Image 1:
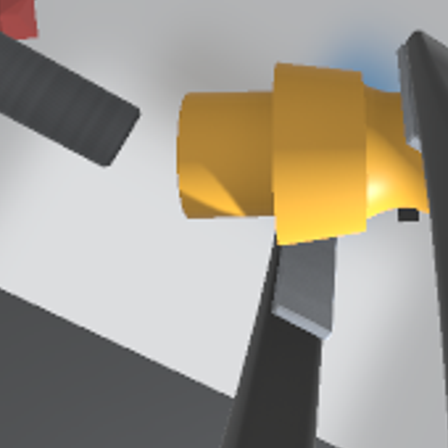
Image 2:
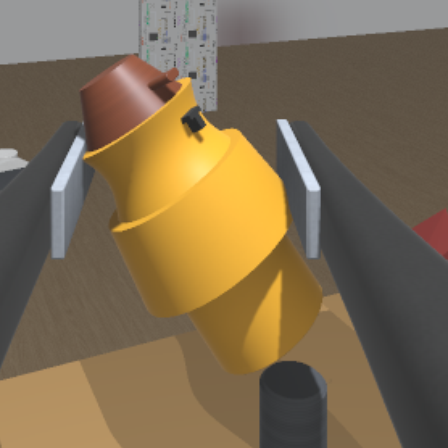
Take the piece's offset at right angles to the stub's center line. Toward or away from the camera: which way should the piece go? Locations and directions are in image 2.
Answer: Away from the camera

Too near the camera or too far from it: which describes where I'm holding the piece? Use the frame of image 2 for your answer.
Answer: Too near the camera.

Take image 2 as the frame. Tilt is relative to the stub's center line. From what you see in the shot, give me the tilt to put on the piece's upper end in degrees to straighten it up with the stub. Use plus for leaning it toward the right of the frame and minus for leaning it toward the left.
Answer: 34°

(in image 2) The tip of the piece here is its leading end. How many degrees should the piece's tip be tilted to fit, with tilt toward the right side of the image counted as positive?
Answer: -34°

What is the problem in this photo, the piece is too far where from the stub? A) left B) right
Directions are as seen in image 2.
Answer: A

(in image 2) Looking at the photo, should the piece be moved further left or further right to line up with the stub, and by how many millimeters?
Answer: Further right, 4.6 mm

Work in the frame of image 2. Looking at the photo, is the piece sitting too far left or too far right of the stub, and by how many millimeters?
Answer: Too far left, 4.6 mm
